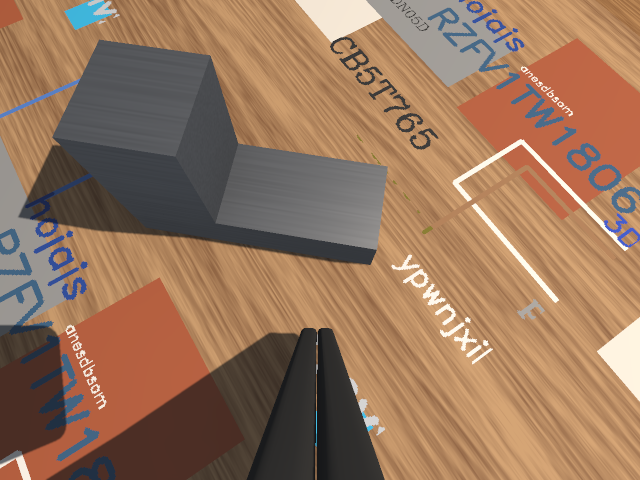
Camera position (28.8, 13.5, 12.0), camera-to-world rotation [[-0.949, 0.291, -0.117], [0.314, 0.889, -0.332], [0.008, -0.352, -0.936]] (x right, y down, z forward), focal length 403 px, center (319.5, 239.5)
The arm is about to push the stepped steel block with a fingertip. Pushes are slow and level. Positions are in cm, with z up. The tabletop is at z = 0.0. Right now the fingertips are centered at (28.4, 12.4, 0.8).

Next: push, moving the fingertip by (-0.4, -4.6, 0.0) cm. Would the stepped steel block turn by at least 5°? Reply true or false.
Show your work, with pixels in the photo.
The push goes from (317, 344) to (284, 195).
In the photo, it goes mostly up.
The center of mass is at (221, 174). Projected to the push's height, it's at (228, 190).
The push's line passes right of the center of mass.
Pushing up, right of the center of mass, turns it counterclockwise.
Answer: true

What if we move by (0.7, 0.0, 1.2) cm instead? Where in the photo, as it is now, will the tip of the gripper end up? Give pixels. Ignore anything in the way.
(288, 348)

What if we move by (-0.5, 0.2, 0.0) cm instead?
(335, 345)
